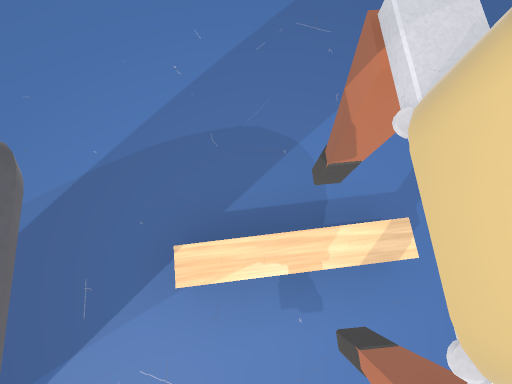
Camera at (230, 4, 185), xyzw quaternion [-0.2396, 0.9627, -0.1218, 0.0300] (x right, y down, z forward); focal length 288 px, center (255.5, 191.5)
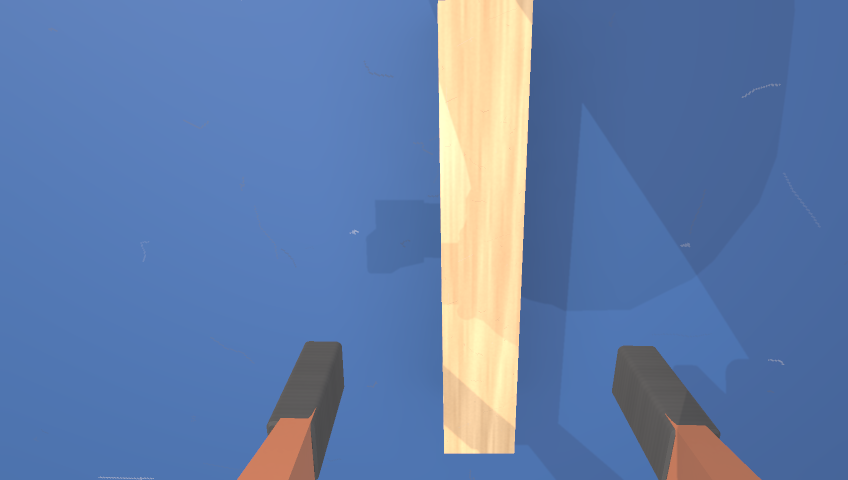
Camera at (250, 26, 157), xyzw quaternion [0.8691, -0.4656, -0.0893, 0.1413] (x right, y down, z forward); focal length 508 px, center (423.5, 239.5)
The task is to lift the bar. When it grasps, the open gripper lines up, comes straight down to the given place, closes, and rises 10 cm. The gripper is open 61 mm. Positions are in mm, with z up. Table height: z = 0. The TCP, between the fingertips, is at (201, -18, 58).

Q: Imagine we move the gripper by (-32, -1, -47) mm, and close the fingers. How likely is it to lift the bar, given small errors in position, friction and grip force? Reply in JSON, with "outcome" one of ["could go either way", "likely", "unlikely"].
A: {"outcome": "could go either way"}

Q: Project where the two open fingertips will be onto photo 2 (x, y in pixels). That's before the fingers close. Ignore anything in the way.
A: (321, 355) and (505, 358)
